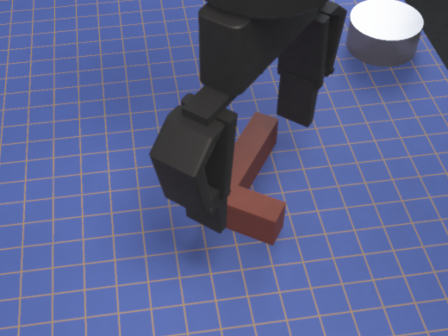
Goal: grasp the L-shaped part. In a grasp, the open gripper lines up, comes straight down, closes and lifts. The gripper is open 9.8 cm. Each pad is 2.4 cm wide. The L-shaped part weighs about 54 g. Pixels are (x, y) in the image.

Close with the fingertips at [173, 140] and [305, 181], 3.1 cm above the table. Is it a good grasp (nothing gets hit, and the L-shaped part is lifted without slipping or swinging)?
No
